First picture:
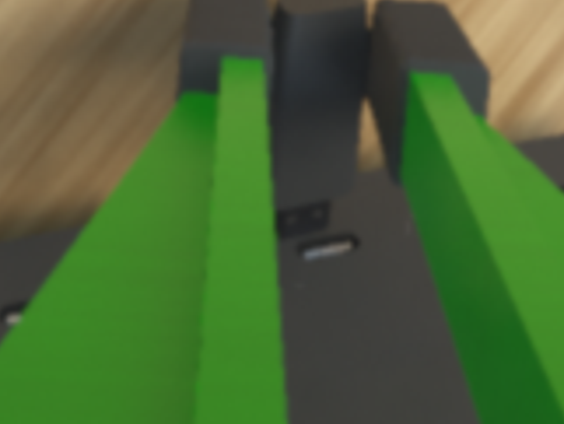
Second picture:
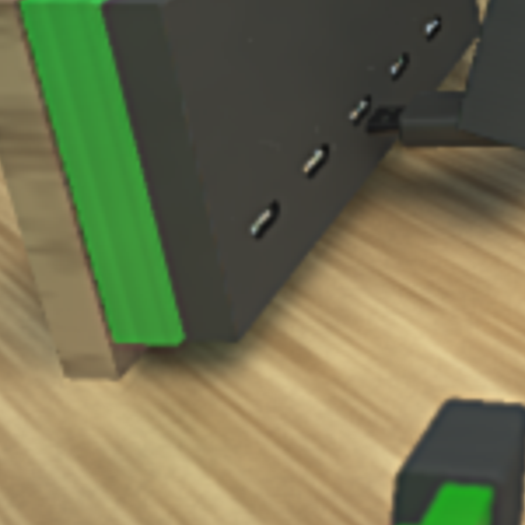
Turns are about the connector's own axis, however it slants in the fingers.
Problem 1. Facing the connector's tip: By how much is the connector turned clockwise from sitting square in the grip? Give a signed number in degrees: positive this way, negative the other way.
21

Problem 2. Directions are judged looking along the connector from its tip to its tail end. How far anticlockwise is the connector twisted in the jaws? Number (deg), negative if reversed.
-21
